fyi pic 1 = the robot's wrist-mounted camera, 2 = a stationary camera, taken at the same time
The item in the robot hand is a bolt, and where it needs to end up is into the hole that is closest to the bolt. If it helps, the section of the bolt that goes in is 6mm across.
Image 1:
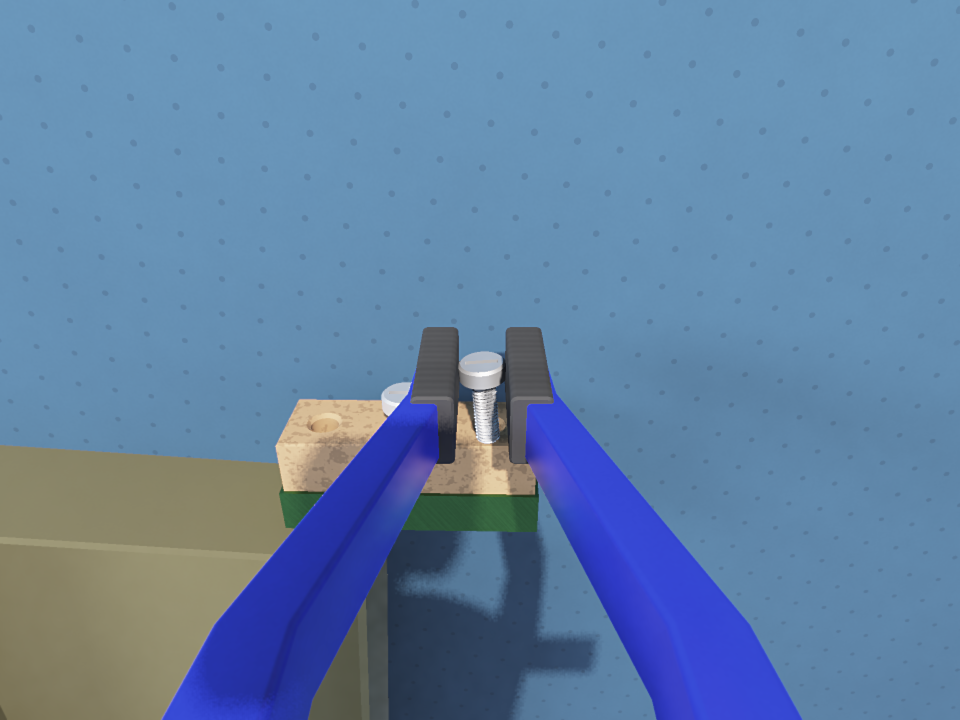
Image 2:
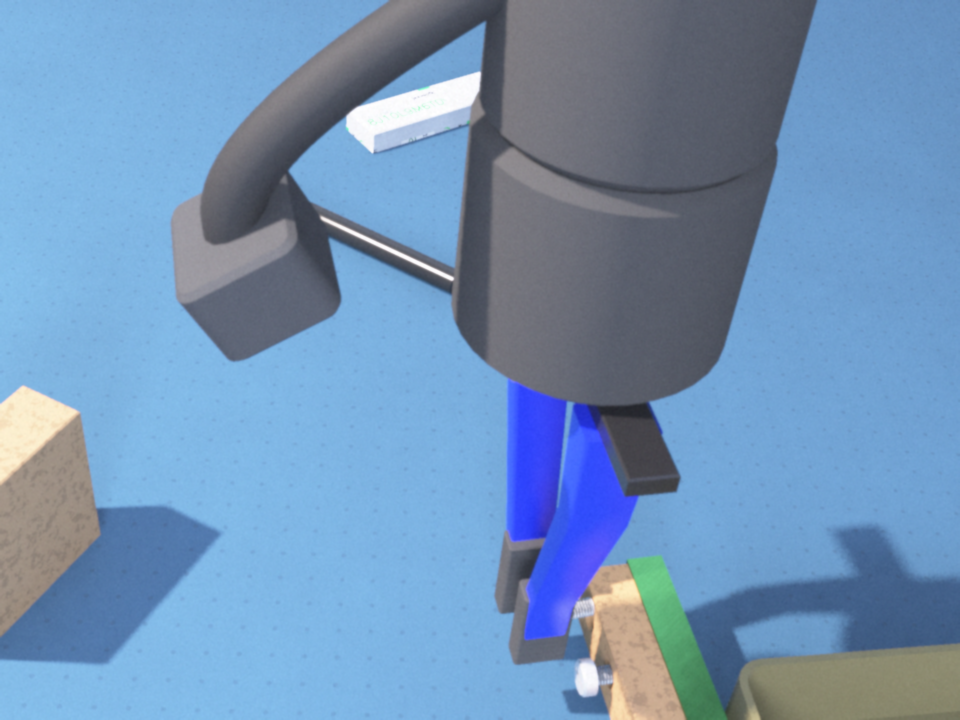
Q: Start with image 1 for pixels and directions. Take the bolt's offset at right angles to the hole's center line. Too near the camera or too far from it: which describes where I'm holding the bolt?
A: Too near the camera.
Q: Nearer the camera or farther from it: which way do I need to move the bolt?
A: Farther from it.
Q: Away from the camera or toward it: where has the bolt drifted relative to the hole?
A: Toward it
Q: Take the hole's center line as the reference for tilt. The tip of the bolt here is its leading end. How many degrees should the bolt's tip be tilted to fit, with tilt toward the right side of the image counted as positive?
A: -4°
